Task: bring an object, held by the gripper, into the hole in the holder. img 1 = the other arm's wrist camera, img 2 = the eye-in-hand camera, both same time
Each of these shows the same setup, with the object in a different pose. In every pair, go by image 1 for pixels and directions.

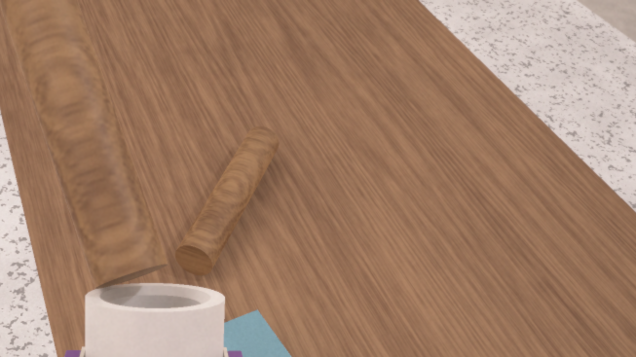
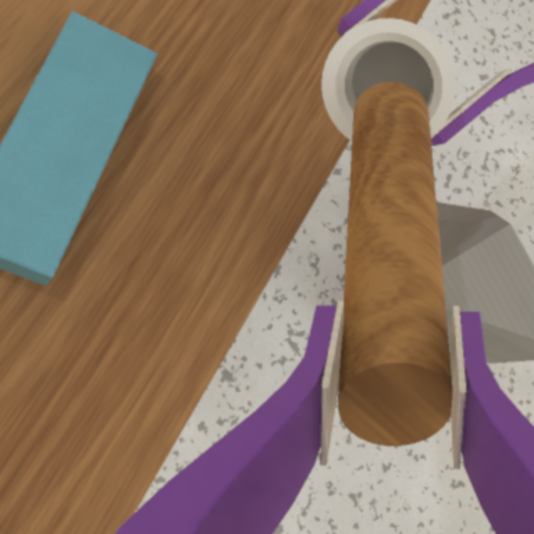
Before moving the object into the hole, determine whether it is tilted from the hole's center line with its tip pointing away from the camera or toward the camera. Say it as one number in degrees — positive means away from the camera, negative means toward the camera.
-15
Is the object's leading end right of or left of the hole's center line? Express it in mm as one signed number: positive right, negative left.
-5.3
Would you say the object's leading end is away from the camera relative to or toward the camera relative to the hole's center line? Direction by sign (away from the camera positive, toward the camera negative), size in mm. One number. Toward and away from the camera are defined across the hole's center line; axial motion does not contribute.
3.8
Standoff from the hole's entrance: 3.6 mm

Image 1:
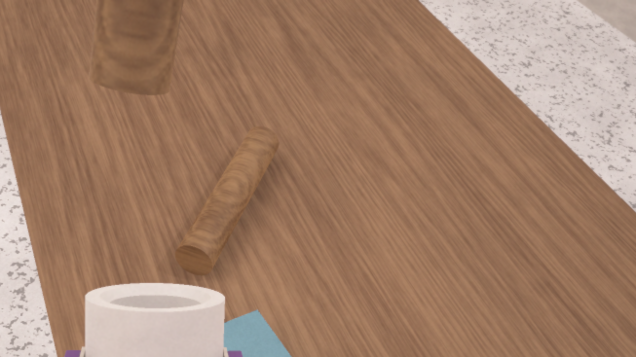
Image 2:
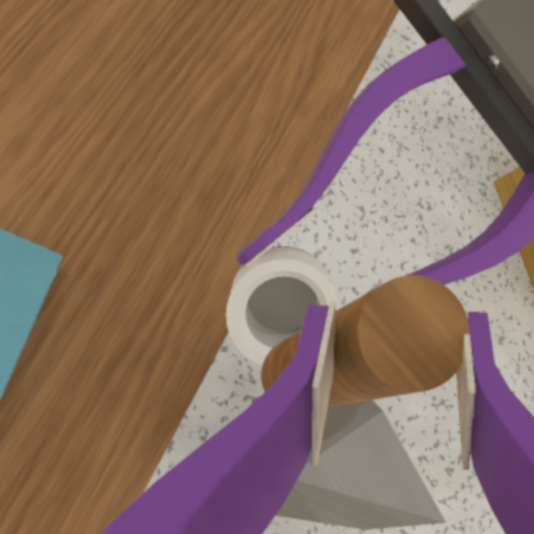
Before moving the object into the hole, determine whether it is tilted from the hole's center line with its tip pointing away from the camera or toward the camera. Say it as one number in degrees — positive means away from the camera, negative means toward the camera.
18
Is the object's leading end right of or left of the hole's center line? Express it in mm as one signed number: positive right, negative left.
-6.1
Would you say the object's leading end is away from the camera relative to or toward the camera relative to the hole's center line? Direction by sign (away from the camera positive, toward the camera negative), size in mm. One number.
1.4
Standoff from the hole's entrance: 45.1 mm

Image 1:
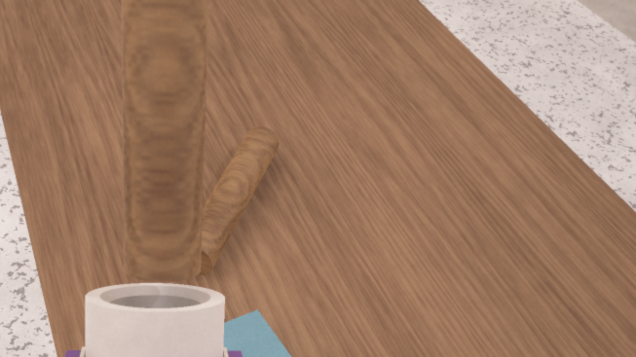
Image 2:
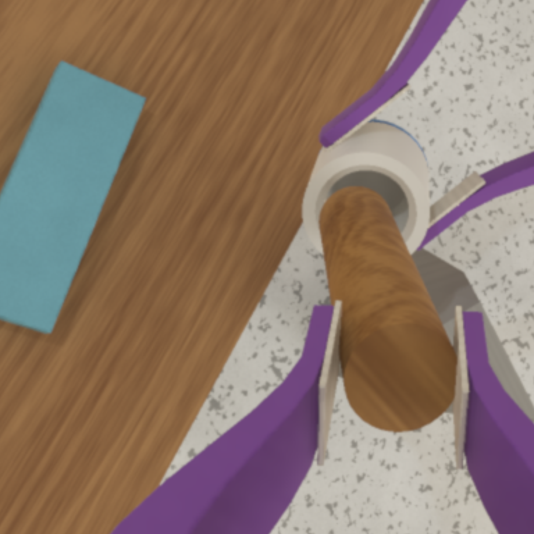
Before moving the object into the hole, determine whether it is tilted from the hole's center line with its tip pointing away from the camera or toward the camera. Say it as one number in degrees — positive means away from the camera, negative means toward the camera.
10
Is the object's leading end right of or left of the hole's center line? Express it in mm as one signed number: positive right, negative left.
1.4
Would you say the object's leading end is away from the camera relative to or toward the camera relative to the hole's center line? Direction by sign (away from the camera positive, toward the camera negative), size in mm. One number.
1.7
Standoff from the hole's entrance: 5.8 mm

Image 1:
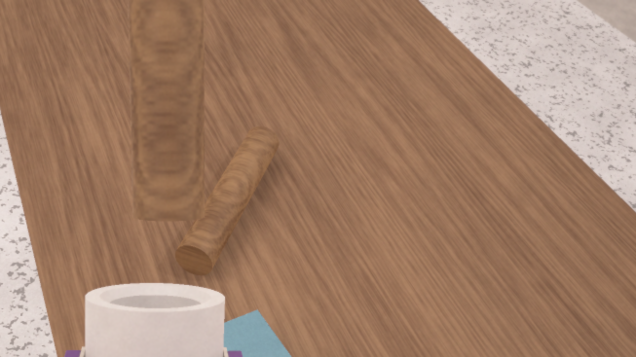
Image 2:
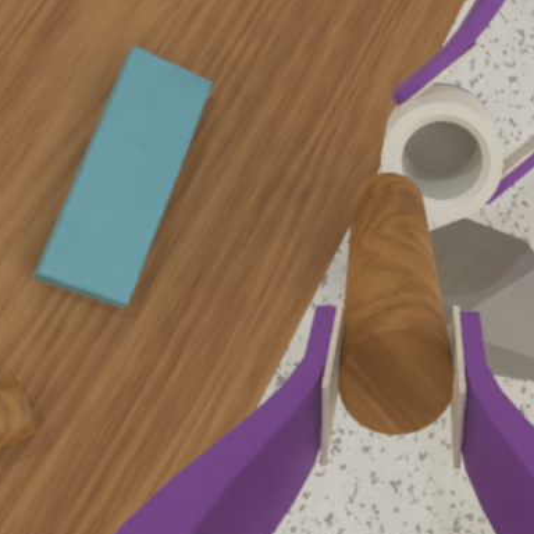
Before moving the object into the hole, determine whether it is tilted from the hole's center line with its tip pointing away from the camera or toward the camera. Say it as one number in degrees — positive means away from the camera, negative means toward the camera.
2
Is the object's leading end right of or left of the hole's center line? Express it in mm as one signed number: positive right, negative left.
2.7
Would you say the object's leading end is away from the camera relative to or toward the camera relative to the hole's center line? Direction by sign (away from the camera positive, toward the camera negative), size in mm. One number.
14.4
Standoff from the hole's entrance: 16.2 mm
